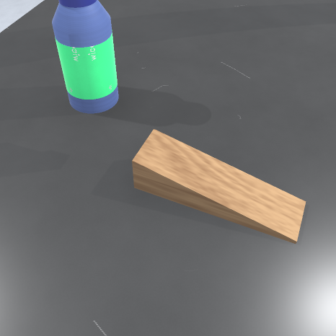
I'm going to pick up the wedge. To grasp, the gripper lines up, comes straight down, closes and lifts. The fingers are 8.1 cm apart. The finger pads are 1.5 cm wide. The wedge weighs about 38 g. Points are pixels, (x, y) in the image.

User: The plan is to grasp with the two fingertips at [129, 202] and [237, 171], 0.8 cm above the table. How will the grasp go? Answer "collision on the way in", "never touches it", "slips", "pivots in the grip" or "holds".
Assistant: collision on the way in
